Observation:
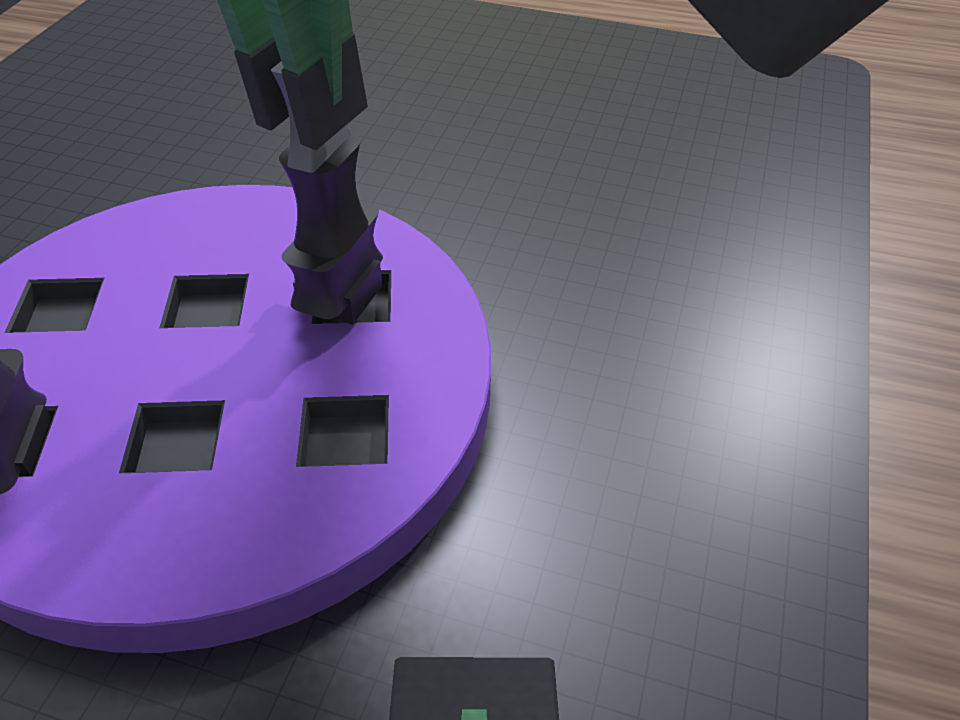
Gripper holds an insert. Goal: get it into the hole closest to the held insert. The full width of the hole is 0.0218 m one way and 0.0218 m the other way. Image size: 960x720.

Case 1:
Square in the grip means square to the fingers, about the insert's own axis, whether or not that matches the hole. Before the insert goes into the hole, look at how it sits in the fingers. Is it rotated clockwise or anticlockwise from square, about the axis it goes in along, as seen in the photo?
It's rotated anticlockwise from square.

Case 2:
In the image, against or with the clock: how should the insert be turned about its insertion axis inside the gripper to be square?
with the clock

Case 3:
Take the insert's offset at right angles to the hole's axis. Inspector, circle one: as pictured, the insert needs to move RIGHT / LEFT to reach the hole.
Right

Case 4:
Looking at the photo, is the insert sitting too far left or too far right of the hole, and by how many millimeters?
Too far left, 3.8 mm

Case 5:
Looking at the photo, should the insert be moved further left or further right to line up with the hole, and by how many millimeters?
Further right, 3.8 mm

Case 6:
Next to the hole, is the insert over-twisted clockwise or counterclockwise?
clockwise

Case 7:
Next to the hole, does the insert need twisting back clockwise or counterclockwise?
counterclockwise

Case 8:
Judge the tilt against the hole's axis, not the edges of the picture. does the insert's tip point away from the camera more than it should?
no

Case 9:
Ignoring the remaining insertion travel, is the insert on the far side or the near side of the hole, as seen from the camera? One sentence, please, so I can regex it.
It is on the near side.
